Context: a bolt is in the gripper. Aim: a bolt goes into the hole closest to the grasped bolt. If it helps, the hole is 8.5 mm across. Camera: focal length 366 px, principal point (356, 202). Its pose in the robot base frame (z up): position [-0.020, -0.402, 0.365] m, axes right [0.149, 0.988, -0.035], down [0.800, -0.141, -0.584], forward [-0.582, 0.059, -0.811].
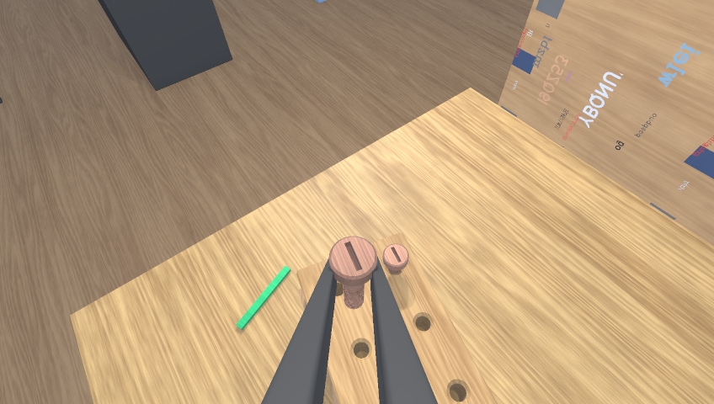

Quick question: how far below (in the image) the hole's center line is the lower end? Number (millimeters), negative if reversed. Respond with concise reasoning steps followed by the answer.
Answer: Lower end at (353, 299), hole at (361, 349)
Gap along the axis ≈ 68.0 mm
Pushed straight in, it lands at (359, 345)
Its miss has a component of 3.8 px up in the image
Scale that way ≈ 1.92 px/mm
Offset = 3.8 / 1.92 = 2.0 mm
So: -2.0

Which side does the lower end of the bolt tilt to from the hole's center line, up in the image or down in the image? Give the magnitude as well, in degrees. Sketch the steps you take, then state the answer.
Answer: Lower end at (353, 299)
30 mm back along its center line: (353, 266)
If it were straight, that would be at (350, 266)
The difference has a component of 0.0 px up in the image
At about 2.79 px/mm, that's 0.0 / 2.79 = 0.0 mm
Its top leans asin(0.0 / 30) = 0° that way
So: 0°

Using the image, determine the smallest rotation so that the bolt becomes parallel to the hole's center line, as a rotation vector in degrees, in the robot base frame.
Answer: [2, 0, 0]

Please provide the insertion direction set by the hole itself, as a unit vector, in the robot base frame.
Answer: [0.00, 0.00, -1.00]

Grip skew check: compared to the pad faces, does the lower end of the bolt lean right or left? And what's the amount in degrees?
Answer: 0°

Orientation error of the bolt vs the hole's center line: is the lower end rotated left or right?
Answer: left

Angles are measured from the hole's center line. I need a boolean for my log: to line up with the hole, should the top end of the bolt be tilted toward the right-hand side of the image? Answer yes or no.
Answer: no
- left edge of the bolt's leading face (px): (344, 299)
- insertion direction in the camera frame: [0.03, 0.58, 0.81]
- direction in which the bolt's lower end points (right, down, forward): [0.00, 0.58, 0.81]
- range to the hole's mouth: 21.3 cm
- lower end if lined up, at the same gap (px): (356, 304)
